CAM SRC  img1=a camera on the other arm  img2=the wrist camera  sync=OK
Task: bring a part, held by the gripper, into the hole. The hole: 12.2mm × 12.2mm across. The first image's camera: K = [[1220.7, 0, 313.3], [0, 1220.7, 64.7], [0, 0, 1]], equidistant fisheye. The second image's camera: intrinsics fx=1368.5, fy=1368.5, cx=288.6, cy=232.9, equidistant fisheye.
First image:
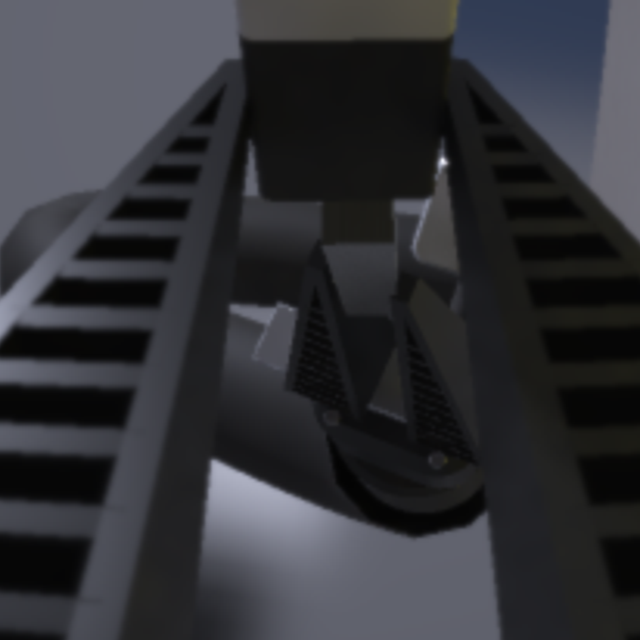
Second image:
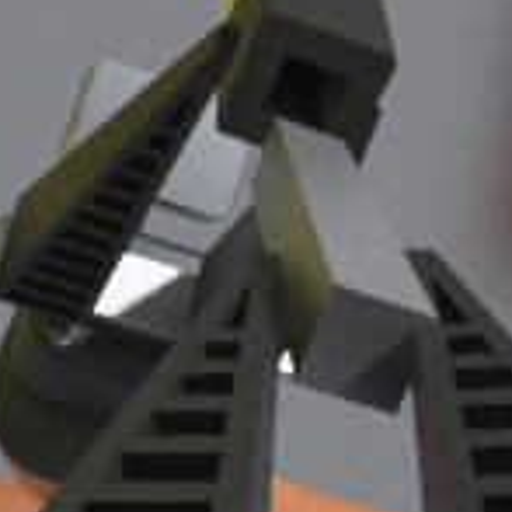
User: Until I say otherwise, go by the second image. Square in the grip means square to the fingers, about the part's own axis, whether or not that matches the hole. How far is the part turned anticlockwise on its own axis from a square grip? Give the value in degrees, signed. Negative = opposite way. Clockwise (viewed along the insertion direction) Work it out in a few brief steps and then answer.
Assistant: Across its tip, its midline runs from [262, 150] to [330, 174]
Square in the fingers, that would run from [260, 164] to [332, 160]
So it's rolled about 23° clockwise
So: -23

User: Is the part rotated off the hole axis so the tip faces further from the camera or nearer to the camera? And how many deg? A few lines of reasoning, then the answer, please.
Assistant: Tip at [296, 162]
50 mm back along its center line: [331, 256]
If it were straight, that would be at [308, 349]
The difference has a component of 82.9 px nearer to the camera
At about 6.41 px/mm, that's 82.9 / 6.41 = 12.9 mm
Its back end leans asin(12.9 / 50) = 15° that way, so its tip points further from the camera
So: Further, 15°

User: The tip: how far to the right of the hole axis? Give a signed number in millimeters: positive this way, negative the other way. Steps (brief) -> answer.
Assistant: Tip at [296, 162], hole at [305, 94]
Gap along the axis ≈ 22.7 mm
Pushed straight in, it lands at [292, 99]
Its miss has a component of 13.5 px to the left
Scale that way ≈ 5.71 px/mm
Offset = 13.5 / 5.71 = 2.4 mm
So: -2.4

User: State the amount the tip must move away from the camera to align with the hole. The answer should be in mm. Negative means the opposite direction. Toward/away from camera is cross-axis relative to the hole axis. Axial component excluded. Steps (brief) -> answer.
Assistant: Tip at [296, 162], hole at [305, 94]
Gap along the axis ≈ 22.7 mm
Pushed straight in, it lands at [292, 99]
Its miss has a component of 3.7 px further from the camera
Scale that way ≈ 5.11 px/mm
Offset = 3.7 / 5.11 = 0.7 mm
So: -0.7
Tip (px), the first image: [357, 209]
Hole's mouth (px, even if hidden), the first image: [346, 125]
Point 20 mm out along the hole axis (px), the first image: [346, 191]
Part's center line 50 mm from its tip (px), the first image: [367, 264]
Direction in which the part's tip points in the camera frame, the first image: [-0.07, -0.34, -0.94]
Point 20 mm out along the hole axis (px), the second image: [310, 149]
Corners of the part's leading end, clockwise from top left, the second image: [275, 116], [343, 141], [317, 206], [250, 183]
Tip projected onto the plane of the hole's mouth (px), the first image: [358, 135]
